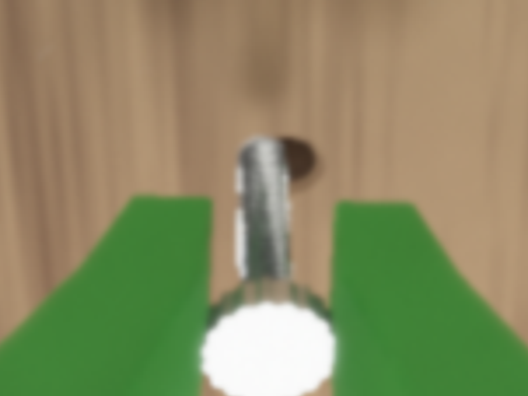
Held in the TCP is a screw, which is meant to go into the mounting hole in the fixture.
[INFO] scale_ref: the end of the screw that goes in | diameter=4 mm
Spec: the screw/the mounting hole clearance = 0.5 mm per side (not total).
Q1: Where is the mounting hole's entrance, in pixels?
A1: (287, 165)
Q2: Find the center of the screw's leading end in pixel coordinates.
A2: (261, 153)
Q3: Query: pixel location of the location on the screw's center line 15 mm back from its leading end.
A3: (266, 276)
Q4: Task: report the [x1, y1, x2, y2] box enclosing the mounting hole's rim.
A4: [259, 142, 316, 187]
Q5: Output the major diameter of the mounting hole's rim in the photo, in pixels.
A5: 57
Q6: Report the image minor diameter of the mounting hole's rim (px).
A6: 45
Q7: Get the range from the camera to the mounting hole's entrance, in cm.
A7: 16.0 cm
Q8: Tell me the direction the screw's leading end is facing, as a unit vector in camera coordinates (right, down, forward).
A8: [-0.12, -0.51, 0.85]
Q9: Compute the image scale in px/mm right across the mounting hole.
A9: 11.4
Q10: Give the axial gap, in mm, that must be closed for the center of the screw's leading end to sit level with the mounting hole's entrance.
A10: 4.6 mm
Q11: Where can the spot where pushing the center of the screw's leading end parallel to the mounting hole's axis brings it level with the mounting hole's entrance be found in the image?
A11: (262, 120)
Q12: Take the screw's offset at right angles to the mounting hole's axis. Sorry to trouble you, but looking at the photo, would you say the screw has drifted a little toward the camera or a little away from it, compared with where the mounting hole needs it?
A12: toward
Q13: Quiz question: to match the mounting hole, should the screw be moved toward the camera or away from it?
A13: Away from it
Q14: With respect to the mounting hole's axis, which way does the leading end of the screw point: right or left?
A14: Left
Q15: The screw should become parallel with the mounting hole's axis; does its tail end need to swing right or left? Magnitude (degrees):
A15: 3 deg left
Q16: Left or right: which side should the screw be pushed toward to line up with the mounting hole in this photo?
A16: right
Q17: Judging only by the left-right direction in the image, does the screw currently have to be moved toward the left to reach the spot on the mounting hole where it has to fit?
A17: No
